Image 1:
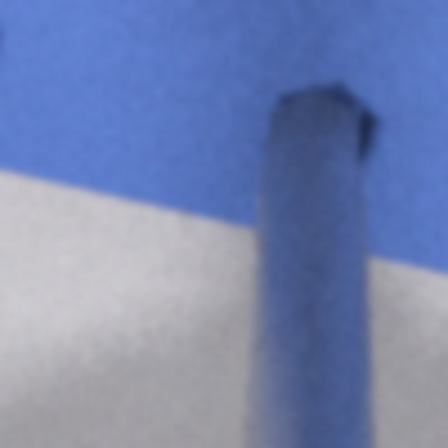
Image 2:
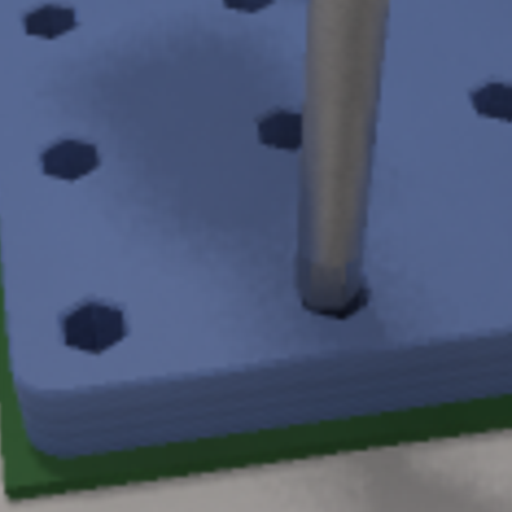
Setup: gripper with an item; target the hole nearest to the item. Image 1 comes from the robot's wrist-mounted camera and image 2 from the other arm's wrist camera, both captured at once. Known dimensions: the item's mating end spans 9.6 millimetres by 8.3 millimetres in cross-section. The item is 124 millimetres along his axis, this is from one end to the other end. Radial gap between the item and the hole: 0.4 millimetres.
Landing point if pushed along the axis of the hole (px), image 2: x=327, y=290
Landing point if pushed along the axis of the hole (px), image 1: x=313, y=131
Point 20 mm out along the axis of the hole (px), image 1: x=324, y=243
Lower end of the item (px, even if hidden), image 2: x=327, y=290
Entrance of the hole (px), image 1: x=324, y=136

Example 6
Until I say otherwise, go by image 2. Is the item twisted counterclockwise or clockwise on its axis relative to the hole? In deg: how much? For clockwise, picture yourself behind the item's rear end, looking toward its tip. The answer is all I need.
Counterclockwise, 14.9 degrees

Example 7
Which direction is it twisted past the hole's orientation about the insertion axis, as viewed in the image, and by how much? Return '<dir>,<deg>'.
counterclockwise,14.9
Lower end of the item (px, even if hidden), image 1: x=313, y=132
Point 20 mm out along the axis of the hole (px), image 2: x=343, y=189
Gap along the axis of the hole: 0.2 mm
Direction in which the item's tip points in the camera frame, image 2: [0.05, 0.56, 0.82]
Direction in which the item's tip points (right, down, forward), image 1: [-0.06, -0.43, 0.90]
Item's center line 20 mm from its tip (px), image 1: x=312, y=239
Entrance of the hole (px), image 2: x=334, y=290

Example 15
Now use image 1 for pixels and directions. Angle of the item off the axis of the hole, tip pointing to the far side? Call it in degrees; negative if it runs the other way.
0.0
